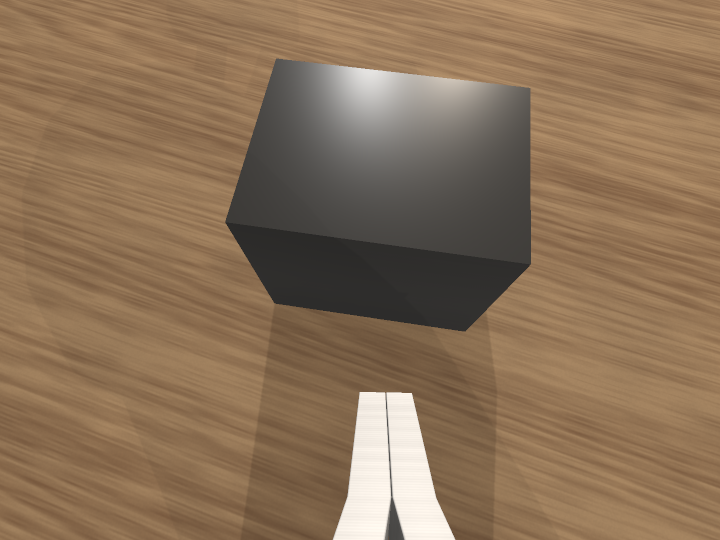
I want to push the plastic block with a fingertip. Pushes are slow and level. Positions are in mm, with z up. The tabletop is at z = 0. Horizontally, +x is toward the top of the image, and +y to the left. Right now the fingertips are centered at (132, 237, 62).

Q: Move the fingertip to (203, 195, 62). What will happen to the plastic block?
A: It slides, and turns counterclockwise by about 35° (seen from above).
